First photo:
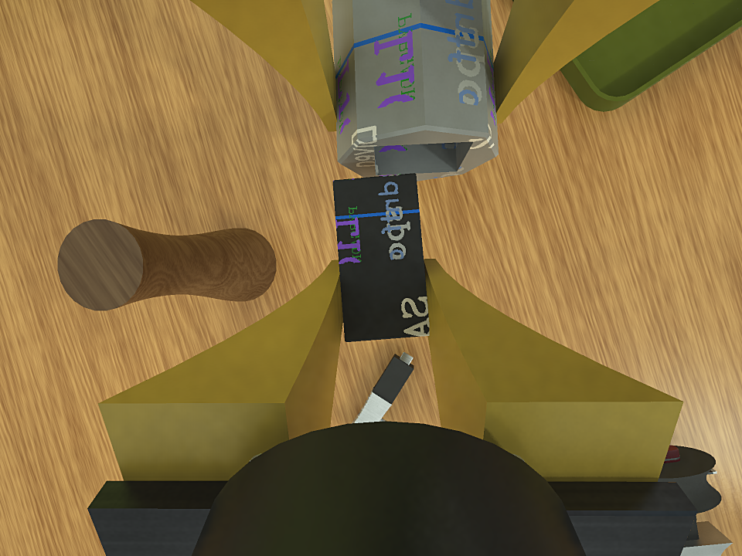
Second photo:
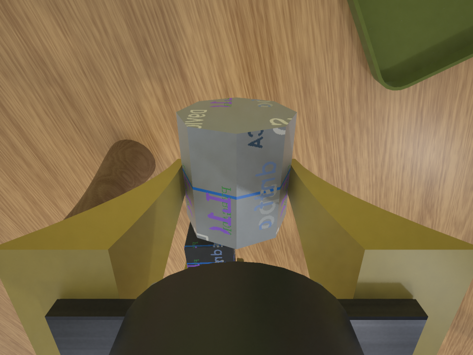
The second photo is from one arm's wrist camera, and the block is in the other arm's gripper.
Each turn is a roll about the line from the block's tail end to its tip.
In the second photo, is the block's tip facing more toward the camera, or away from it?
Toward
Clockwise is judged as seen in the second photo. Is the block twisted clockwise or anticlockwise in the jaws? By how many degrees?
0°
